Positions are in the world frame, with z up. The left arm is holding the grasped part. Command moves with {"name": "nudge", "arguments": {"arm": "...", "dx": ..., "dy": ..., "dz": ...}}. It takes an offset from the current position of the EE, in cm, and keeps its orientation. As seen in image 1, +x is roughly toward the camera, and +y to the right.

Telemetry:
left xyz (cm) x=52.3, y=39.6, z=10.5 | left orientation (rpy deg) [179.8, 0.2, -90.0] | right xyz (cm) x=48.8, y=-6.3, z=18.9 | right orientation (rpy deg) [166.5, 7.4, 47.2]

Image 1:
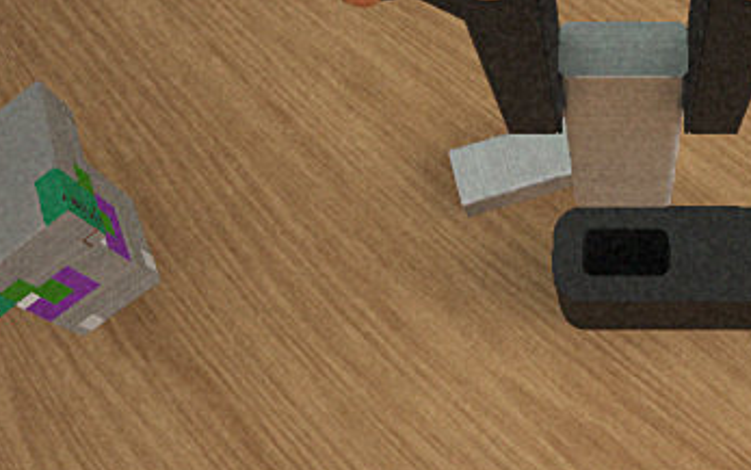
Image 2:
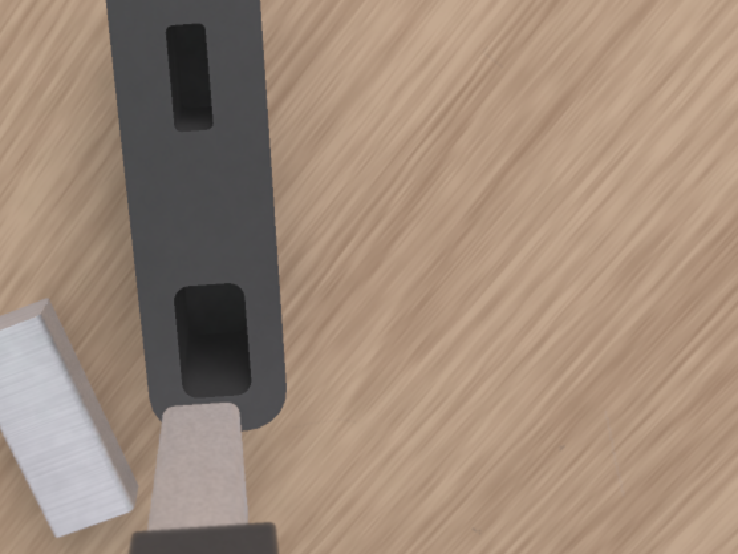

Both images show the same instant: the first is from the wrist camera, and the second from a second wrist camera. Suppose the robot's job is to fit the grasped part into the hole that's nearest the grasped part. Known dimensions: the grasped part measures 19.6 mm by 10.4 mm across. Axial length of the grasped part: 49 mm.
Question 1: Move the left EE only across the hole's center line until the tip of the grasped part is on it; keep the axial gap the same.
{"name": "nudge", "arguments": {"arm": "left", "dx": 0.0, "dy": 0.1, "dz": 0.0}}
